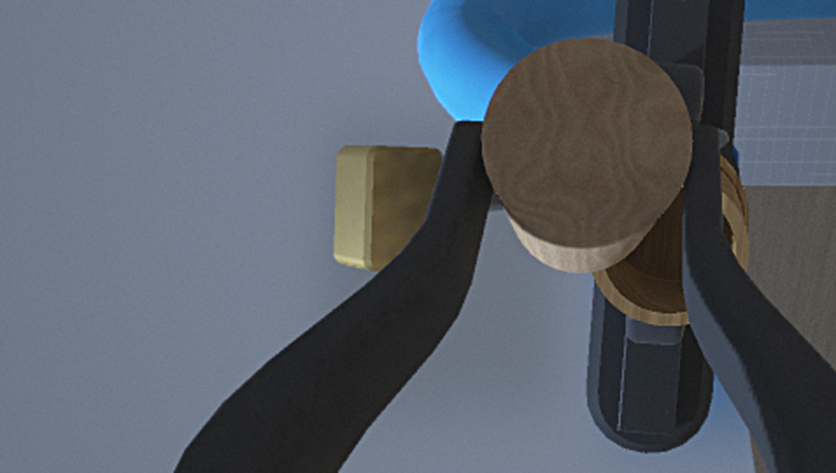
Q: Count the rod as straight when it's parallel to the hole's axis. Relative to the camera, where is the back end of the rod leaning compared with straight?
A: Toward the camera

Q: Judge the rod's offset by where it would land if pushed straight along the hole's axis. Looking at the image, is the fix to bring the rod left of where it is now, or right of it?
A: The fix is to bring it right.

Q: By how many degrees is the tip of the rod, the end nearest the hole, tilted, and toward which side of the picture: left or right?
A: 2.5° to the left

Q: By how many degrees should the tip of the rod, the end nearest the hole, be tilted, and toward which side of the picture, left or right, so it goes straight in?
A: 2.5° to the right

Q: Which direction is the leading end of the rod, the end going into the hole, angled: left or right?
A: left

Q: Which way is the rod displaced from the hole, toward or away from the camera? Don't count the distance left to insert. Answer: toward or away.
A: toward
